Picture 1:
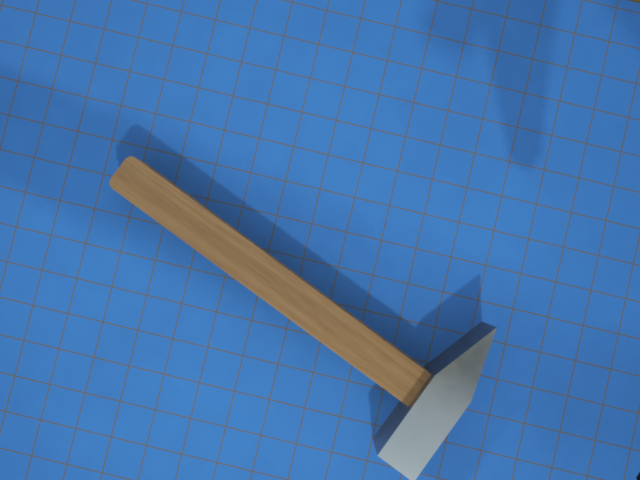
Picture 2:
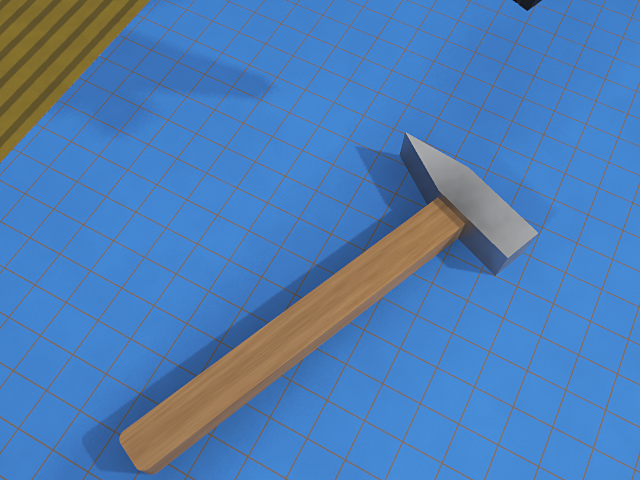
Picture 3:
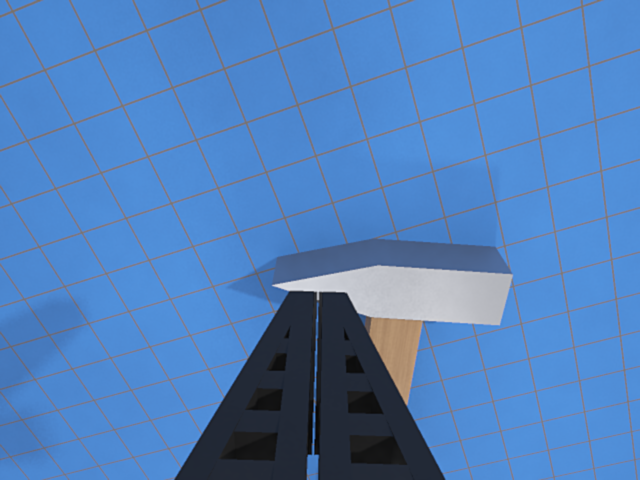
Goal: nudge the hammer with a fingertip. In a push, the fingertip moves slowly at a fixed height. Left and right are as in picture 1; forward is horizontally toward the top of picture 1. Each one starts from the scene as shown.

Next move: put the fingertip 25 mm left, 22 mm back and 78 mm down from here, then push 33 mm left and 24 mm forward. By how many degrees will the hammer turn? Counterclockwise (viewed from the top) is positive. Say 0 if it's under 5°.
0

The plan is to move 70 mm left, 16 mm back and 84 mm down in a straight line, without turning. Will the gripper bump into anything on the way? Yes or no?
Yes

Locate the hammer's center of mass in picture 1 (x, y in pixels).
[410, 388]
